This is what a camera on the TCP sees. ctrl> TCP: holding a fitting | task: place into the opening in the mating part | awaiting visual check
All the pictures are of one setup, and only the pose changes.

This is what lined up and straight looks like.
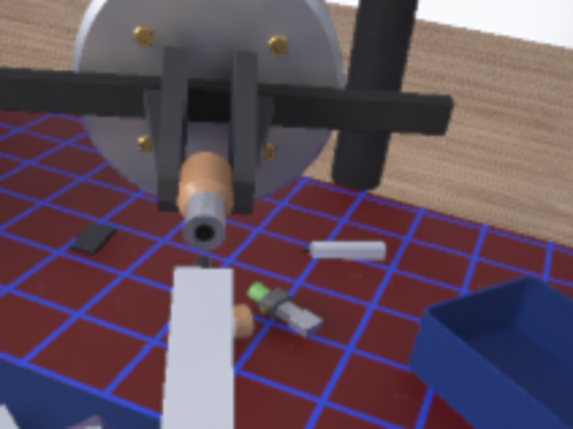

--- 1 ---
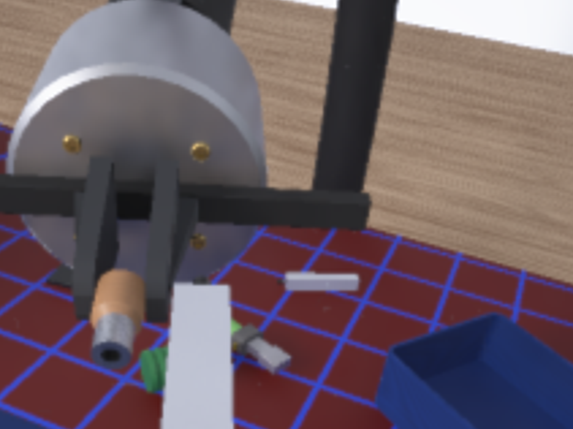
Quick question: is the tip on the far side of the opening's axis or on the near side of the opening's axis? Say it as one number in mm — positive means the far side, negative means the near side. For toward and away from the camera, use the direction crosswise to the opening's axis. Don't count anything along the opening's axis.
-22.9

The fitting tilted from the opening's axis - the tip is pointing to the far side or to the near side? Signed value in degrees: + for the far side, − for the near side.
5

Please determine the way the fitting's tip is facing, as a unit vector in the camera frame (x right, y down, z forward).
[-0.04, -0.62, 0.79]

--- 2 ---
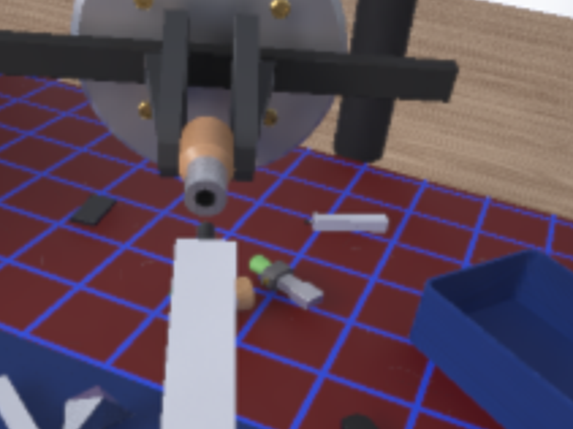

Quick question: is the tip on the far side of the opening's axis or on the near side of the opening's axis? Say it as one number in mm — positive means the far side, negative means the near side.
-3.2

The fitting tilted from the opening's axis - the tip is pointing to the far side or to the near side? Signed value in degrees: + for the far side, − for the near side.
-7

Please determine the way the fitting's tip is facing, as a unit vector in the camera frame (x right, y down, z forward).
[-0.01, -0.79, 0.61]

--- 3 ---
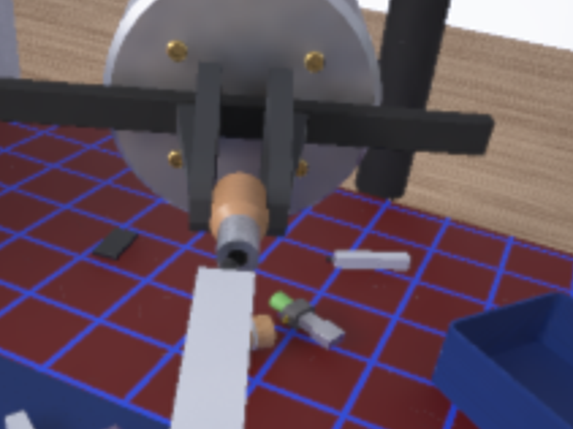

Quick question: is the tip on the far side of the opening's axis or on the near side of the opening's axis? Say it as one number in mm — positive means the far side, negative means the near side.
-0.5

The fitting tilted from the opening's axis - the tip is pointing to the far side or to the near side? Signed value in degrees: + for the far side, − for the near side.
0

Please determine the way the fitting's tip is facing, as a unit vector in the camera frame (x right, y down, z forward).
[0.05, -0.68, 0.74]

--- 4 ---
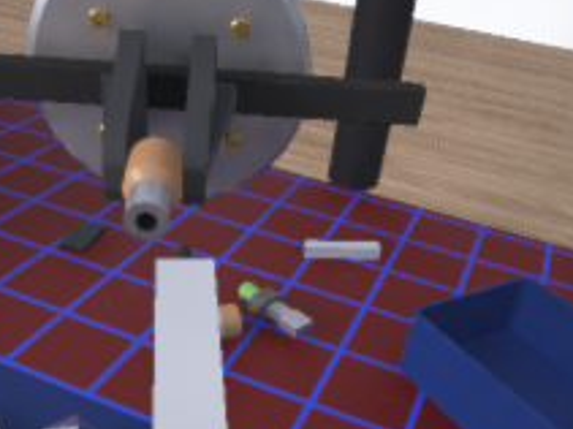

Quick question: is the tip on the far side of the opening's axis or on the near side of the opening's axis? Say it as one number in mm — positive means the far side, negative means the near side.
1.8

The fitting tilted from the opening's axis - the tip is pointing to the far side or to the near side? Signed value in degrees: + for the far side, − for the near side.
-2

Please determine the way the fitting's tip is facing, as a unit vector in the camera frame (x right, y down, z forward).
[-0.09, -0.72, 0.69]

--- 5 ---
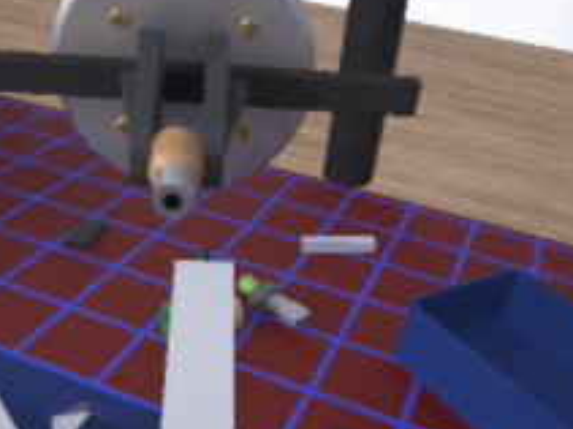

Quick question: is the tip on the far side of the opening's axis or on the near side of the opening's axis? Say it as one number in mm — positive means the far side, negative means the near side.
-1.3

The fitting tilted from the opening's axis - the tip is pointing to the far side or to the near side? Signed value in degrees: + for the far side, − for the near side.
-2

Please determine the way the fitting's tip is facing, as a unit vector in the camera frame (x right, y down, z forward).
[-0.03, -0.71, 0.70]

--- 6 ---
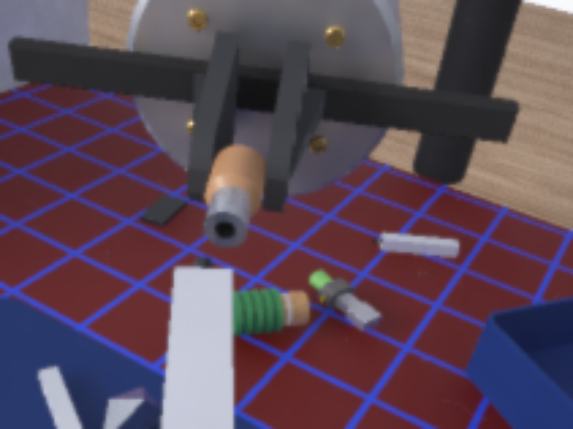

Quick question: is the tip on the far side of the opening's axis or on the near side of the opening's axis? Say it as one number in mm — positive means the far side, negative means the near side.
2.5

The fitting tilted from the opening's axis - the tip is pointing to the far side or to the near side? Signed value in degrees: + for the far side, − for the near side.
4

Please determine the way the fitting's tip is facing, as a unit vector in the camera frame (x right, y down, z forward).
[-0.03, -0.68, 0.73]

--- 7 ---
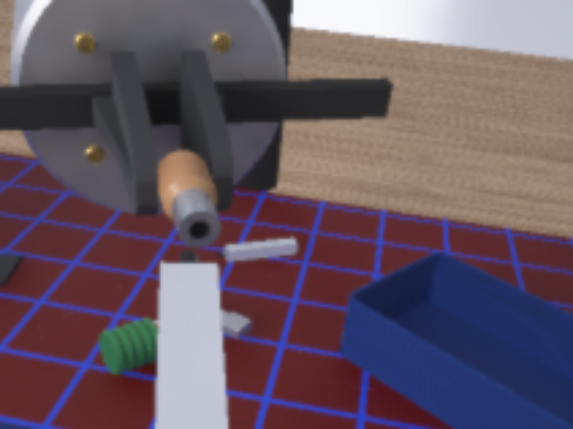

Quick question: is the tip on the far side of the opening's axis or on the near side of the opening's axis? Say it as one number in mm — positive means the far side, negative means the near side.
-0.8

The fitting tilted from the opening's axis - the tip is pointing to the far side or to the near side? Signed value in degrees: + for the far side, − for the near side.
-1

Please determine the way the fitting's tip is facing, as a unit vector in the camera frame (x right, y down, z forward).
[-0.08, -0.70, 0.71]
